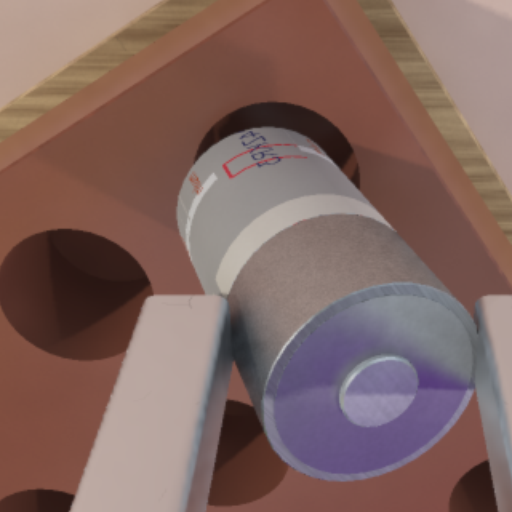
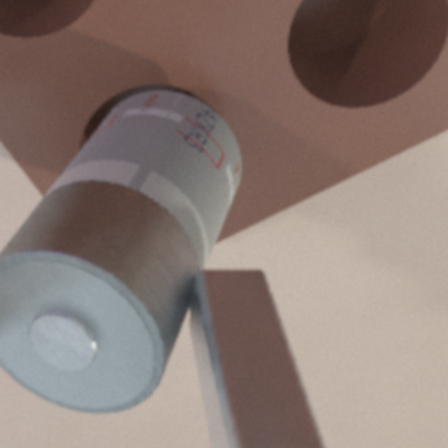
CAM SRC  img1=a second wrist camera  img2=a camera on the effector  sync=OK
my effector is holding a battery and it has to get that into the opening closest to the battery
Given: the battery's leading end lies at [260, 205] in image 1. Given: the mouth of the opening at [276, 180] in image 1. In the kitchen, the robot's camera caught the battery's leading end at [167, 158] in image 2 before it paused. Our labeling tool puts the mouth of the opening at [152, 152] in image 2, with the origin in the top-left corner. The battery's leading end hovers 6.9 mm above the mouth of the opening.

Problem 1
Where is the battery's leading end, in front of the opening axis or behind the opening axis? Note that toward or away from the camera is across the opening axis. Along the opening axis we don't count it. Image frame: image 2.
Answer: in front
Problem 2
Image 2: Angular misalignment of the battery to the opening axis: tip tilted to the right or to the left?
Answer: right
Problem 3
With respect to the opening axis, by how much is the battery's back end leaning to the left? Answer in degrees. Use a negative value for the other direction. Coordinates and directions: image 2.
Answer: 21
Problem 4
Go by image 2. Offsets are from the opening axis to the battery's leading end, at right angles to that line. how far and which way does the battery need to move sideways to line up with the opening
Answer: 3 mm left
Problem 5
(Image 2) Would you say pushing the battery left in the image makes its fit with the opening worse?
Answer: No
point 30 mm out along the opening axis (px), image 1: [263, 255]
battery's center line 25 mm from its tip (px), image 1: [298, 265]
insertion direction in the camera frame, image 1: [0.00, -0.44, 0.90]
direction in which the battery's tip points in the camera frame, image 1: [-0.36, -0.40, 0.84]
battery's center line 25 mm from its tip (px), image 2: [133, 218]
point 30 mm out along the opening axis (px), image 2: [164, 224]
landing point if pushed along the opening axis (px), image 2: [165, 144]
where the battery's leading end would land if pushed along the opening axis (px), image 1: [263, 189]
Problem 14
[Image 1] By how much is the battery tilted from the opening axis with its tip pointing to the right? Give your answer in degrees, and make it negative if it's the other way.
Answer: -20
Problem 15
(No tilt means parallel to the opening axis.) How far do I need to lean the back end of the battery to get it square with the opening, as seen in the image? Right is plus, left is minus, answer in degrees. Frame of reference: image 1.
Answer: -20°
